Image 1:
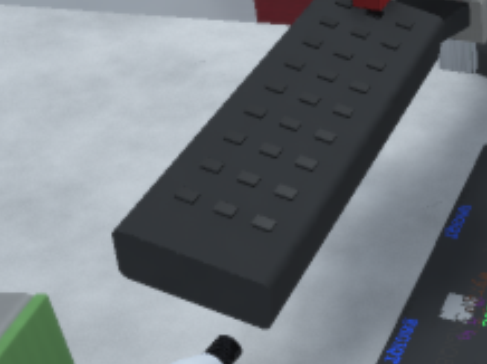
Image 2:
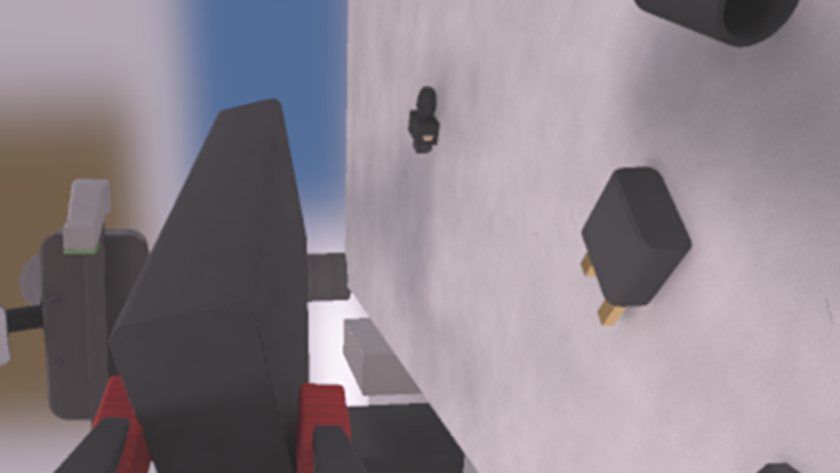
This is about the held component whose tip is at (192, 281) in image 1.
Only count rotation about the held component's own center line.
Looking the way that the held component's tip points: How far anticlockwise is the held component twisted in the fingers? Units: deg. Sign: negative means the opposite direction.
14.0

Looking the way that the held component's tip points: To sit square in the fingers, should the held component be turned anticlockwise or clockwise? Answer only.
clockwise
